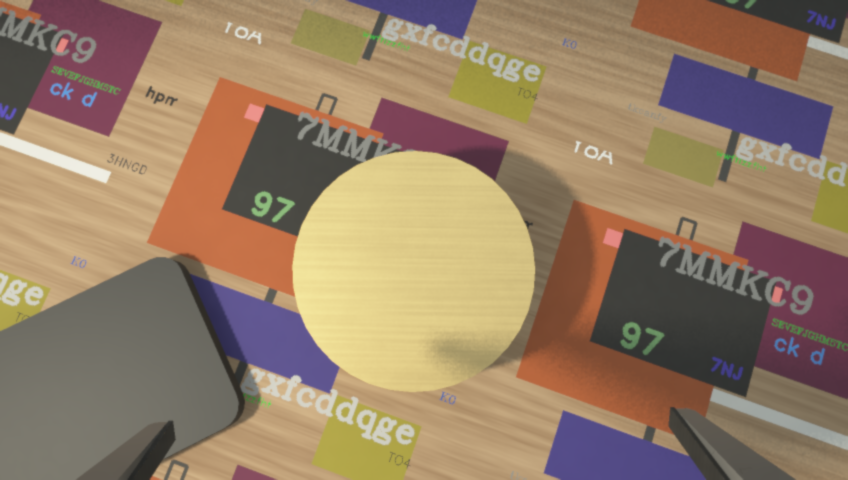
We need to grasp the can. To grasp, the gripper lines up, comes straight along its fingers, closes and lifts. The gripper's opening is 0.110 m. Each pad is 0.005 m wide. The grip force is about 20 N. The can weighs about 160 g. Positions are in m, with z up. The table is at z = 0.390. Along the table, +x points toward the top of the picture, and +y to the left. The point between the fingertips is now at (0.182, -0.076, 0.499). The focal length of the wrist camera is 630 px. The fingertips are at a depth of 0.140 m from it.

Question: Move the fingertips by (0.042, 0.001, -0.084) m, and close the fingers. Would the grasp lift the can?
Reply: Yes

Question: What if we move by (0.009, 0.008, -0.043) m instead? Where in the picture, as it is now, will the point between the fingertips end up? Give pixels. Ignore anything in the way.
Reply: (393, 375)

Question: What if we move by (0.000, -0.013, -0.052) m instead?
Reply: (466, 403)

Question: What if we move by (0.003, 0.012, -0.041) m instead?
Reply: (380, 397)

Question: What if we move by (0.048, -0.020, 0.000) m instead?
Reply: (509, 213)

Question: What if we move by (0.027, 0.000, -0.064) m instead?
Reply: (422, 317)
